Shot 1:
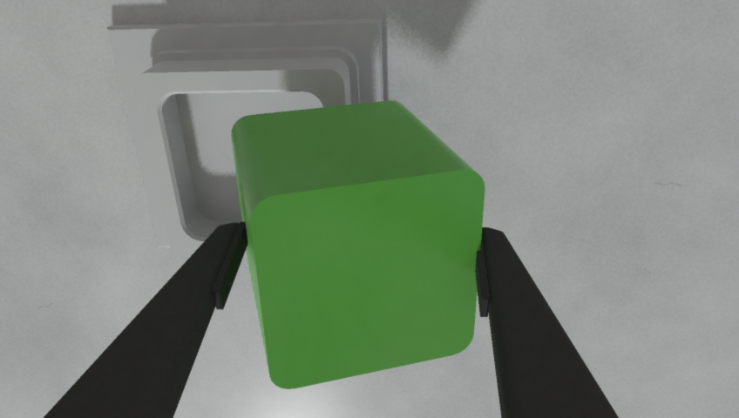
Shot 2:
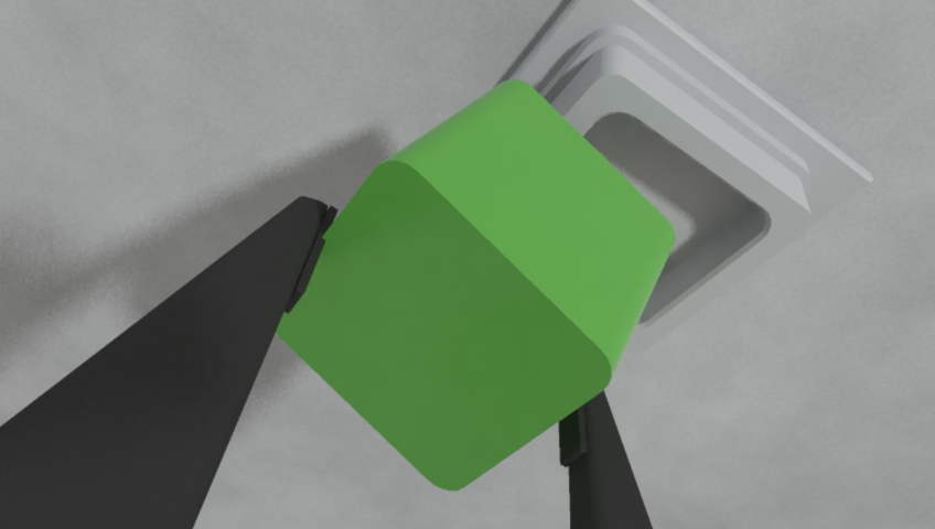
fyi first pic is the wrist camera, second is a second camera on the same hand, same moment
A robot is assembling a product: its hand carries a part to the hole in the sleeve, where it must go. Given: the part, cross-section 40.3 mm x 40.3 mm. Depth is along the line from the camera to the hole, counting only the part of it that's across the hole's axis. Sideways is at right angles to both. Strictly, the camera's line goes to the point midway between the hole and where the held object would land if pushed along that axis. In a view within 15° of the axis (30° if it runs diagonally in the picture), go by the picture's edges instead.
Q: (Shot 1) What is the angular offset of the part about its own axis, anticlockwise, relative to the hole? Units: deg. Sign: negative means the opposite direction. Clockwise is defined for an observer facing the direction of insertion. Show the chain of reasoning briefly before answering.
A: Across its leading end, its midline runs from (239, 201) to (407, 179)
Matched to the hole, that would run from (239, 203) to (407, 177)
So it's rolled about 1° clockwise
So: -1
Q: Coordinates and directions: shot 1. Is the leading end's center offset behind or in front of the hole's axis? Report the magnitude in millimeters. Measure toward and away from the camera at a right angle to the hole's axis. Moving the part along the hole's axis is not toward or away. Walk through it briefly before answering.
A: Shot 1: leading end at (326, 190), hole at (249, 170)
Shot 2: leading end at (525, 225), hole at (624, 233)
Let g be the gap along the axis, d the offset away from shot 1's camera, and s the offset to the right in shot 1
s ≈ 19.0 mm
In shot 1 it looks -5.4 mm out along the axis: 0.48 g + 0.87 d - 0.11 s = -5.4
In shot 2 it looks -1.9 mm out along the axis: 0.62 g - 0.26 d - 0.74 s = -1.9
Solving: g = 14.6 mm, d = -11.9 mm
So: In front, 11.9 mm
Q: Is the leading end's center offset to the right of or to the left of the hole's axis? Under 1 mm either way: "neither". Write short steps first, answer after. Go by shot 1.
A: Leading end at (326, 190), hole at (249, 170)
Gap along the axis ≈ 14.5 mm
Pushed straight in, it lands at (334, 165)
Its miss has a component of 74.4 px to the right
Scale that way ≈ 3.91 px/mm
Offset = 74.4 / 3.91 = 19.0 mm
So: Right
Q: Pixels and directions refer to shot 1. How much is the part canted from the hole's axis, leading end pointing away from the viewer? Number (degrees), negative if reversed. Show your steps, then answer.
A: Leading end at (326, 190)
30 mm back along its center line: (359, 254)
If it were straight, that would be at (304, 258)
The difference has a component of 20.8 px toward the viewer
At about 4.44 px/mm, that's 20.8 / 4.44 = 4.7 mm
Its back end leans asin(4.7 / 30) = 9° that way, so its leading end points away from the viewer
So: +9
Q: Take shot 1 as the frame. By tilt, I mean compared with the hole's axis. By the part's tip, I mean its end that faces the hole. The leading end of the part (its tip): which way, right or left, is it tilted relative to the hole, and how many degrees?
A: Left, 18°
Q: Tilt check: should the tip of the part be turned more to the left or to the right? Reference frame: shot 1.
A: right
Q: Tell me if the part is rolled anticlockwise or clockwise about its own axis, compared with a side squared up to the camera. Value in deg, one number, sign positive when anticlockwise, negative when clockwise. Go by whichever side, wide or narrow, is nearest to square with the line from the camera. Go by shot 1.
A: -21
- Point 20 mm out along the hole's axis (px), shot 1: (227, 205)
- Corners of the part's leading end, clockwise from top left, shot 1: (228, 117), (408, 98), (406, 249), (249, 275)
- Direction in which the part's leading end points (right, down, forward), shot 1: [-0.27, -0.44, 0.86]
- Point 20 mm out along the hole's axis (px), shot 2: (625, 301)
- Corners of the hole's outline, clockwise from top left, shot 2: (612, 106), (777, 223), (633, 334), (484, 243)
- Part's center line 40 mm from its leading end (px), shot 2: (425, 340)
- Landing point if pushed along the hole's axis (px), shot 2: (531, 180)
